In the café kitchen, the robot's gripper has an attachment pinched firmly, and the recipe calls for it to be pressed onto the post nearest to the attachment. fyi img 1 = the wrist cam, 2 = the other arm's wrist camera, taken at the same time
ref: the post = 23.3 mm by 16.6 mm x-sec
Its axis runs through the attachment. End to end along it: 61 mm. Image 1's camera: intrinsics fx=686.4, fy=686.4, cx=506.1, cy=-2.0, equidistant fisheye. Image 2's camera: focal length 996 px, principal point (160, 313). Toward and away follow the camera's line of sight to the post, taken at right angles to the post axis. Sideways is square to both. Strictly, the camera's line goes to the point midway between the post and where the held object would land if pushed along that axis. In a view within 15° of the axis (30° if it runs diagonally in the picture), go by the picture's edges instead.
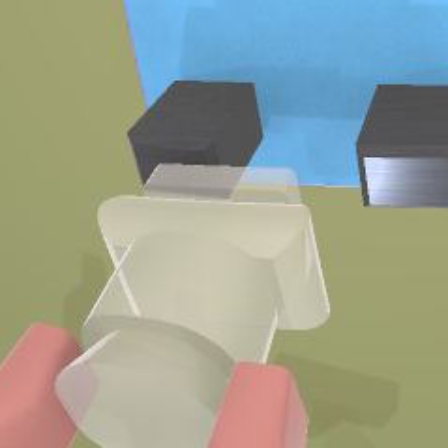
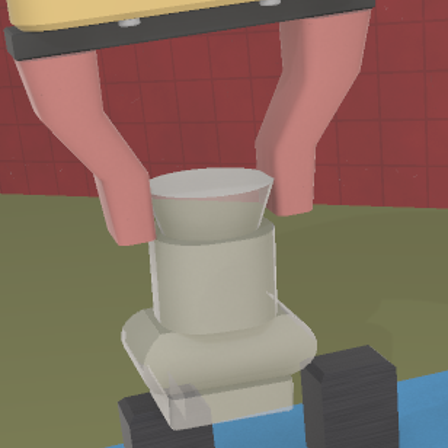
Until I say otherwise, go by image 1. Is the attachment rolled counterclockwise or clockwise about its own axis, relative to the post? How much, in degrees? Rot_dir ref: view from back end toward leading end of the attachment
0°
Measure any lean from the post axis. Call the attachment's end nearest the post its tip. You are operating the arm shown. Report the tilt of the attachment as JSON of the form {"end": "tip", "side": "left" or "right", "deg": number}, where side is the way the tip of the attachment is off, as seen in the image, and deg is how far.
{"end": "tip", "side": "left", "deg": 2}
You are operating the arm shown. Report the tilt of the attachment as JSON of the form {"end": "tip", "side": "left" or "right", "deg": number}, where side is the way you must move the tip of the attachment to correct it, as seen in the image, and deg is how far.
{"end": "tip", "side": "right", "deg": 2}
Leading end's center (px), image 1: (234, 214)
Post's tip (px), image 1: (173, 171)
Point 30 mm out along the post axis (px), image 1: (116, 251)
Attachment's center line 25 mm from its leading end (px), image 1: (202, 286)
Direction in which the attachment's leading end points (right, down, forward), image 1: [-0.05, -0.34, 0.94]
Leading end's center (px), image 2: (219, 400)
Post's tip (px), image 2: (162, 399)
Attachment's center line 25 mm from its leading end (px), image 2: (215, 315)
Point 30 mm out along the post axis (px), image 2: (149, 300)
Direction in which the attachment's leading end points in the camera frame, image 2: [0.07, 0.93, 0.35]
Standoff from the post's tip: 1.0 mm
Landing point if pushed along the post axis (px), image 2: (220, 403)
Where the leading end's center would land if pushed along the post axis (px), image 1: (236, 211)
